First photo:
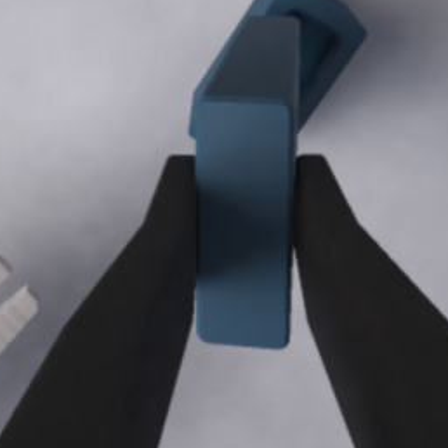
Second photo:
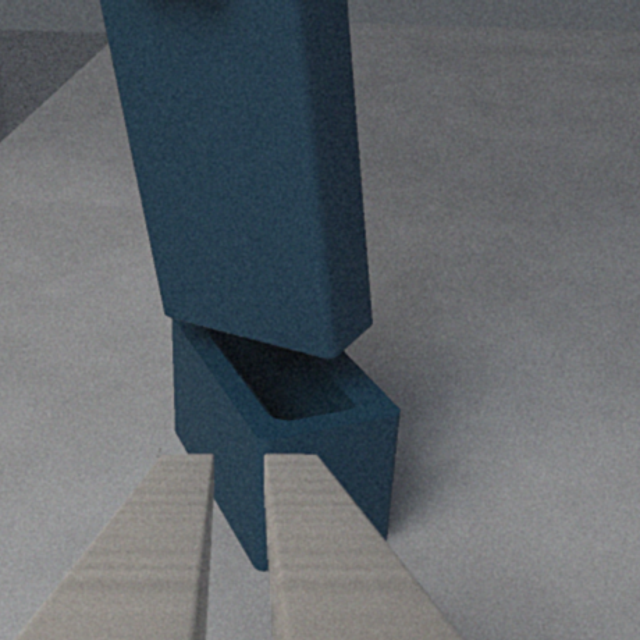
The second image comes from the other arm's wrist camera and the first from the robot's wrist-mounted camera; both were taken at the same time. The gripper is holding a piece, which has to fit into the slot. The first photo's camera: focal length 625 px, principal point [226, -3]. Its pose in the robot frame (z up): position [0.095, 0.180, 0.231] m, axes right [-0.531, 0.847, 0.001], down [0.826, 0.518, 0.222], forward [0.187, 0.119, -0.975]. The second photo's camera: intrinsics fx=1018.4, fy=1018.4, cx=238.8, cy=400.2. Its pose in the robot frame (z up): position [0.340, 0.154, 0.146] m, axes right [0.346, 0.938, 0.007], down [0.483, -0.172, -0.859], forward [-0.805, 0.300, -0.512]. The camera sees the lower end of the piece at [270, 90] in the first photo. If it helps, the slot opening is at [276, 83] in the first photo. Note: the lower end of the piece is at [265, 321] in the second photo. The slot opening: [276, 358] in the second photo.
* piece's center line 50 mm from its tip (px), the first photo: [258, 149]
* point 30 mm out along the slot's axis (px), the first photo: [284, 121]
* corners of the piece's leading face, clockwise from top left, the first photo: [246, 17], [297, 19], [294, 160], [245, 158]
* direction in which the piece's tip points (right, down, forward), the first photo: [0.13, -0.13, 0.98]
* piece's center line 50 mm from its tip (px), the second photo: [233, 101]
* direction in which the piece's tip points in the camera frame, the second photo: [0.14, 0.82, 0.55]
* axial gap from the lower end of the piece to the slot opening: 10.1 mm
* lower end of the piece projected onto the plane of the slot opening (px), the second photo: [264, 360]
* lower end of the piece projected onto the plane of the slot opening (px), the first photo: [268, 79]
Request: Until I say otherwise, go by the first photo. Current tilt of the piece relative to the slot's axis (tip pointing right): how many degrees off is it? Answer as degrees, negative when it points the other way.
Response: 6
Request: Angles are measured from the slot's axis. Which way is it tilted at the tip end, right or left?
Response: right
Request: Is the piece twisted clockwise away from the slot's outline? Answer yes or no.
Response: No
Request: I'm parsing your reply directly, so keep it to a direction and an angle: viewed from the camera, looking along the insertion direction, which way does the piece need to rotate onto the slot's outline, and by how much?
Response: clockwise 32°
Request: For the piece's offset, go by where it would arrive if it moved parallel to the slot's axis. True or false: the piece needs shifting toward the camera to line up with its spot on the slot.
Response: False
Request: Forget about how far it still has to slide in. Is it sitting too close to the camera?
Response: Yes
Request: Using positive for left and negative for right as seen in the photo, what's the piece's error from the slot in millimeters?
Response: +2.1 mm
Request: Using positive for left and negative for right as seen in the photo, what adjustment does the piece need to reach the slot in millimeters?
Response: -2.1 mm
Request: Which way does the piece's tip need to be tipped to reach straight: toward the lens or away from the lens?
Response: Toward the lens, by 6°.
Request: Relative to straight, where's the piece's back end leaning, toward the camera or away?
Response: It's leaning toward the camera.
